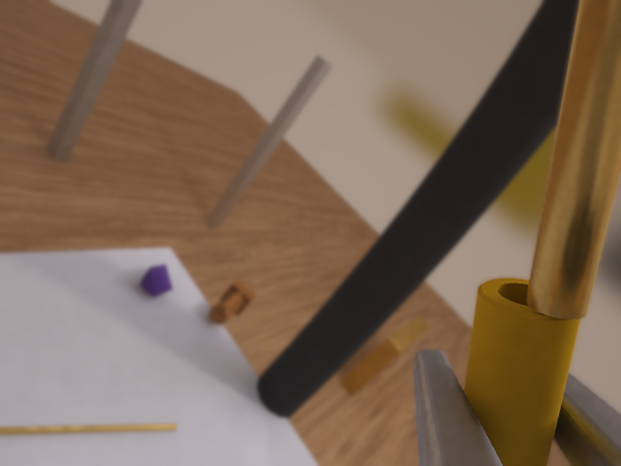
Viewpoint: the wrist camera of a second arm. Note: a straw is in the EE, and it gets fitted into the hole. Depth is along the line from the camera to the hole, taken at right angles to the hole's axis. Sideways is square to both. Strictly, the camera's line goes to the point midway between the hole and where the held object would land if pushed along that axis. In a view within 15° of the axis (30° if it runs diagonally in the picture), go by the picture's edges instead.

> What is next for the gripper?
Move the straw 3 mm left and 2 mm away from the camera. Then guide it straight in.
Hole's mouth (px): [527, 294]
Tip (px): [555, 306]
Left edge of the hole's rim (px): [497, 287]
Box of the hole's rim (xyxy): [497, 283, 560, 307]
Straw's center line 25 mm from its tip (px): [608, 47]
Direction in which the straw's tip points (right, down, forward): [0.00, 0.96, 0.29]
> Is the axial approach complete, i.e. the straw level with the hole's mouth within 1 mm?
Yes
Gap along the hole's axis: 0 mm
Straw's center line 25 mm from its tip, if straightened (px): [608, 47]
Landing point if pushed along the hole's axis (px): [555, 307]
